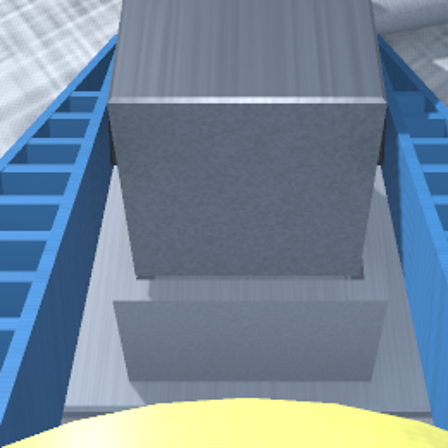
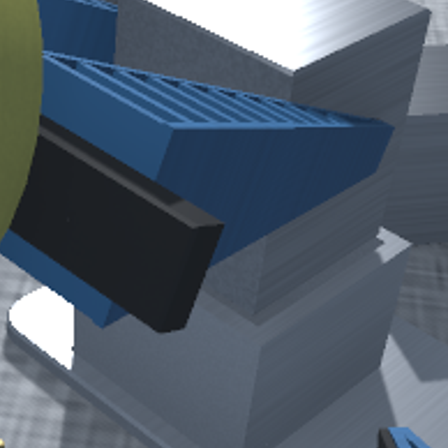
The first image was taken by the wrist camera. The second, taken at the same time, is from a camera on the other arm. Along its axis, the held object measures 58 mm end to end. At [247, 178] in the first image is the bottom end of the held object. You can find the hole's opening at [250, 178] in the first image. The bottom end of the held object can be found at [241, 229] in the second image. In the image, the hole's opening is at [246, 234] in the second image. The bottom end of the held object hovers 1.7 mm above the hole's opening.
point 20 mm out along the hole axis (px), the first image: [250, 124]
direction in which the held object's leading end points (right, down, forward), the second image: [-0.07, 0.81, 0.59]
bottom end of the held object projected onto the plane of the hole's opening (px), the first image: [247, 182]
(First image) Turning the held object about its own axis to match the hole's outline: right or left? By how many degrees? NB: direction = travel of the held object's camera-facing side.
0.0°
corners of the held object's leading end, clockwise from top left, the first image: [156, 98], [337, 98], [354, 273], [139, 273]
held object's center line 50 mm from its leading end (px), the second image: [271, 33]
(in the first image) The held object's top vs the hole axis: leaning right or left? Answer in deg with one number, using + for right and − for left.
0.0
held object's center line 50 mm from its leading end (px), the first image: [247, 27]
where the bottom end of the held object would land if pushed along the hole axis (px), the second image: [240, 235]
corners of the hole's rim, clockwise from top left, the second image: [104, 227], [235, 159], [386, 242], [258, 327]
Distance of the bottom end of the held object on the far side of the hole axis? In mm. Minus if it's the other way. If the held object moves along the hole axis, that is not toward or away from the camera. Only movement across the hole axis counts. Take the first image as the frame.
-1.1
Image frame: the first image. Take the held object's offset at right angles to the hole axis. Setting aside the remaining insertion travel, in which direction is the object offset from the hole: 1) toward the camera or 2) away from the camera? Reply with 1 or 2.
1
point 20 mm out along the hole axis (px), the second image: [257, 162]
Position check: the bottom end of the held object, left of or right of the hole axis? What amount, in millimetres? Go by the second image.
left, 1.2 mm
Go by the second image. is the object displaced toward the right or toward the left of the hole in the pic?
toward the left
